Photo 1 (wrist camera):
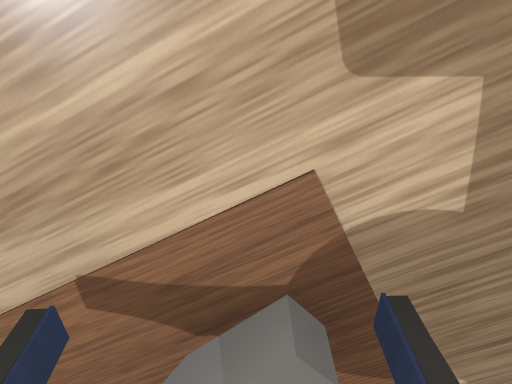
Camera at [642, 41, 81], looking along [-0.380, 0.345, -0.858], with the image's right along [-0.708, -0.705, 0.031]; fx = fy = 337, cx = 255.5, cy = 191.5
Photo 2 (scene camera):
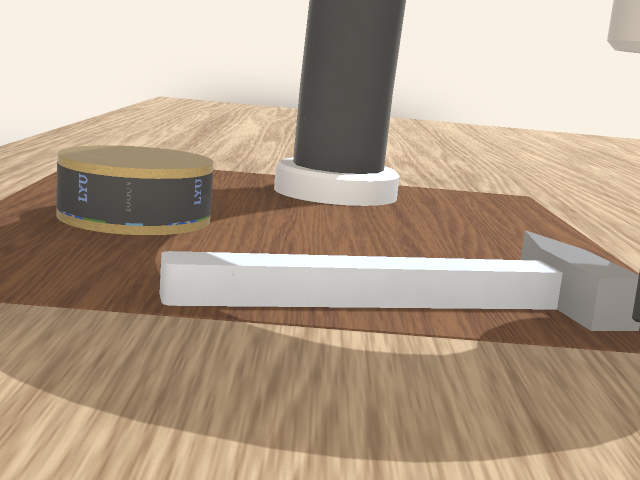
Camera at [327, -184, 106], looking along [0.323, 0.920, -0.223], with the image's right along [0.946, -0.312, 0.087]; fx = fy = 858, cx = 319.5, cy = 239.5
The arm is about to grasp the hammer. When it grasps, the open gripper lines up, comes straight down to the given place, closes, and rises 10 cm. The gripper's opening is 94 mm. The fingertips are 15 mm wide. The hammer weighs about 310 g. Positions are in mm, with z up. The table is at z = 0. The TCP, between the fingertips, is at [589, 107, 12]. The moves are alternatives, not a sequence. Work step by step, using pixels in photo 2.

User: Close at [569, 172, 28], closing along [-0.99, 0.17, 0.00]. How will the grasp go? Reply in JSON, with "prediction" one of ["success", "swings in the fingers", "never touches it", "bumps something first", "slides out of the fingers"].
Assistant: Open fingertips: [454, 220] and [633, 230]
Their height above the table: 28 mm
Way in: clear.
Between the pads: nothing. They close 5 mm short of it.
Answer: {"prediction": "never touches it"}

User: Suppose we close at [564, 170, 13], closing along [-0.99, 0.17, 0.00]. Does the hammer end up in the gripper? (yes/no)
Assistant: Open fingertips: [442, 250] and [622, 259]
Their height above the table: 13 mm
Way in: clear.
The fingers overlap it by 10 mm from their tips.
Width at the pads: 12 mm
Once gripped, the pads press on it about 15° from head-on.
Weight: about 310 g
Center of mass: [552, 281], 39 mm horizontally from the middle of where it's gripped
The pads can hold that.
Answer: yes

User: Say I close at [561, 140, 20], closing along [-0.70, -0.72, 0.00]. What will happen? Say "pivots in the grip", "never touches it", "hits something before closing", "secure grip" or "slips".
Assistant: Open fingertips: [546, 278] and [583, 240]
Their height above the table: 20 mm
Way in: clear.
The fingers overlap it by 3 mm from their tips.
Width at the pads: 39 mm
Once gripped, the pads press on it about 5° from head-on.
Weight: about 310 g
Center of mass: [552, 281], 12 mm horizontally from the middle of where it's gripped
The pads can hold that.
Answer: secure grip

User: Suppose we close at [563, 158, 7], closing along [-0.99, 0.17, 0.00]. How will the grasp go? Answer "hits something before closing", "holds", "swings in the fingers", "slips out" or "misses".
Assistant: Open fingertips: [451, 269] and [635, 278]
Their height above the table: 7 mm
Way in: clear.
The fingers overlap it by 15 mm from their tips.
Width at the pads: 18 mm
Once gripped, the pads press on it about 15° from head-on.
Weight: about 310 g
Center of mass: [552, 281], 28 mm horizontally from the middle of where it's gripped
The pads can hold that.
Answer: holds
